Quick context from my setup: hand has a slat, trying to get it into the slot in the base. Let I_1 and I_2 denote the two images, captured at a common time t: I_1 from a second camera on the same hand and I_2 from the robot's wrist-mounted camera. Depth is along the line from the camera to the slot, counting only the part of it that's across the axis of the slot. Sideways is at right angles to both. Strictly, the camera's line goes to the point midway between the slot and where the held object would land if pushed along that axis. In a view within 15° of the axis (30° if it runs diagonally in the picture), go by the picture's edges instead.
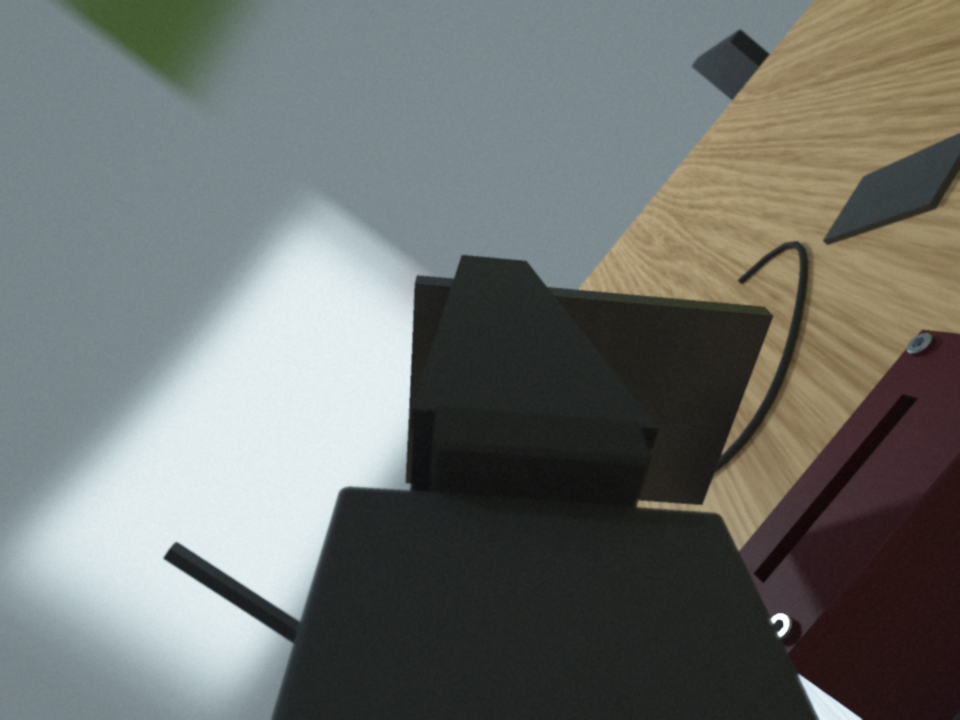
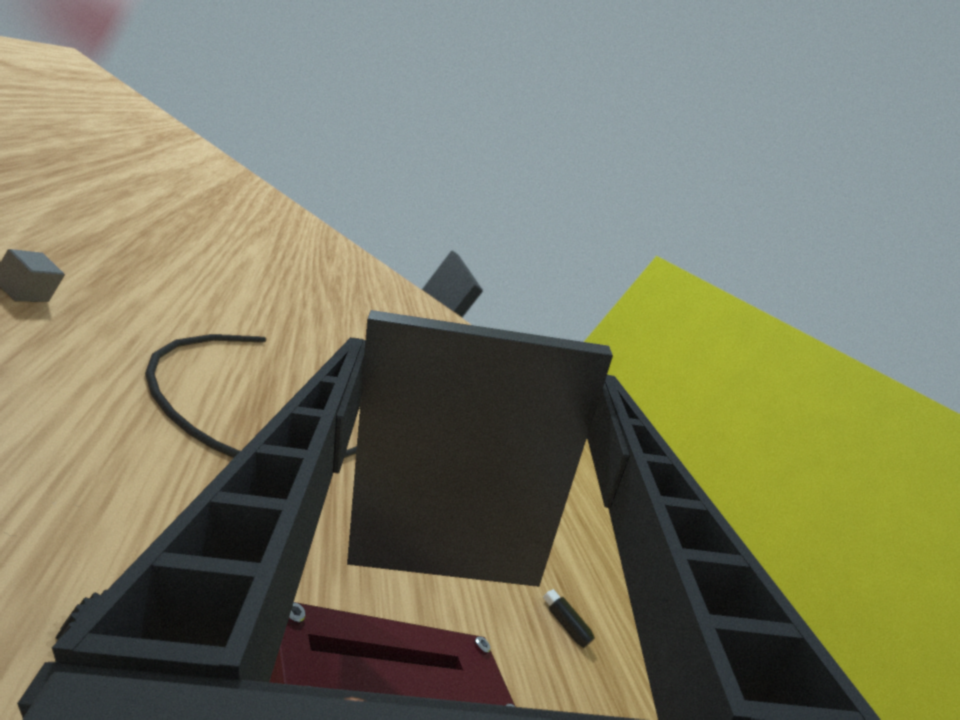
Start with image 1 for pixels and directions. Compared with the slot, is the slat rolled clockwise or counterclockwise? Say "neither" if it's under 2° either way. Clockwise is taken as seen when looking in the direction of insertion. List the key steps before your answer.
Across its leading end, its midline runs from (700, 499) to (769, 311)
Matched to the slot, that would run from (715, 522) to (748, 299)
So it's rolled about 22° clockwise
=> Clockwise
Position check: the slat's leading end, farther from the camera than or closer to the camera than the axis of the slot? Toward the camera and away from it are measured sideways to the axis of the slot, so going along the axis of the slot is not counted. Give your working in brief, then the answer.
Image 1: leading end at (731, 413), slot at (833, 488)
Image 2: leading end at (444, 569), slot at (392, 653)
Let g be the gap along the axis, d the offset away from image 1's camera, and s the offset downward in image 1
s ≈ 0.5 mm
In image 1 it looks 28.9 mm out along the axis: 0.81 g + 0.59 d = 28.9
In image 2 it looks -4.9 mm across the axis (right is positive): -0.7 d - 0.71 s = -4.9
Solving: g = 30.9 mm, d = 6.5 mm
=> Farther
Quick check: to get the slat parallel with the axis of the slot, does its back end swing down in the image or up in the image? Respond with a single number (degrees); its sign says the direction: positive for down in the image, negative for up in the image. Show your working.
Leading end at (731, 413)
50 mm back along its center line: (545, 398)
If it were straight, that would be at (584, 301)
The difference has a component of 100.1 px down in the image
At about 3.86 px/mm, that's 100.1 / 3.86 = 25.9 mm
Its back end leans asin(25.9 / 50) = 31° that way, so its leading end points up in the image
=> -31
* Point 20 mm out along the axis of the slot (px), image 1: (775, 444)
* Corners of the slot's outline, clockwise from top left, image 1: (902, 393), (918, 398), (763, 583), (753, 573)
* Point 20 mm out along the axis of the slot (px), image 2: (429, 610)
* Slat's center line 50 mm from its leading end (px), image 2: (469, 445)
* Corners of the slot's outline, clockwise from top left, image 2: (307, 633), (458, 656), (463, 670), (310, 650)
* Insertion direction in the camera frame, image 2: [-0.61, 0.76, 0.20]
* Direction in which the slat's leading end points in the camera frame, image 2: [-0.17, 0.86, 0.49]
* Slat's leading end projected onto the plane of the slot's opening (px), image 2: (387, 635)
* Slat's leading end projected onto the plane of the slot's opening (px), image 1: (818, 480)
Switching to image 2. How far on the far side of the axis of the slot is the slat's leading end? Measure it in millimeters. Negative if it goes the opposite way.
4.4
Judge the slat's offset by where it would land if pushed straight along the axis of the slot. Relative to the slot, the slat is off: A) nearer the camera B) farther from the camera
B
